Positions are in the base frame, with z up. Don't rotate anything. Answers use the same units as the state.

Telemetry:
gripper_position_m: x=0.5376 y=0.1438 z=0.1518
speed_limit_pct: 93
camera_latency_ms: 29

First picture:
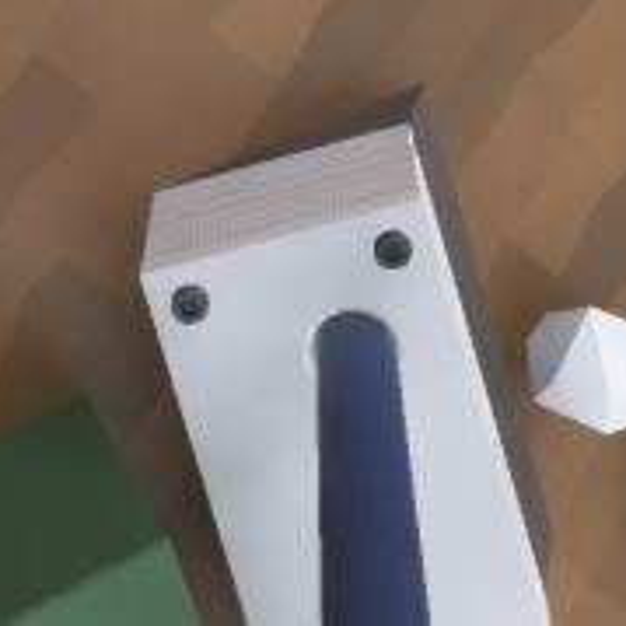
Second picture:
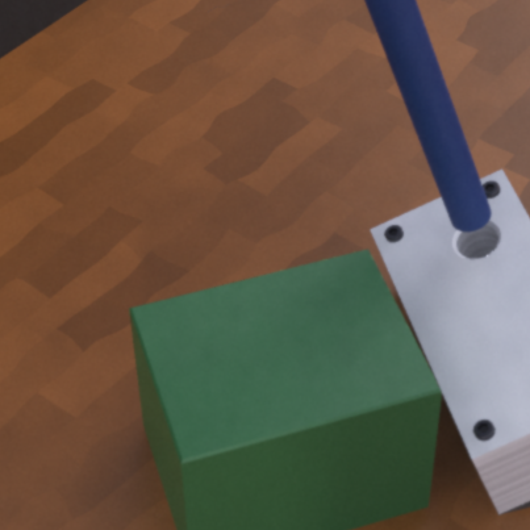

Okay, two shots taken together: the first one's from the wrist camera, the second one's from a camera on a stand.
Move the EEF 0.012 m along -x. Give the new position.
x=0.5256 y=0.1438 z=0.1518
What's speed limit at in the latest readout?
93%
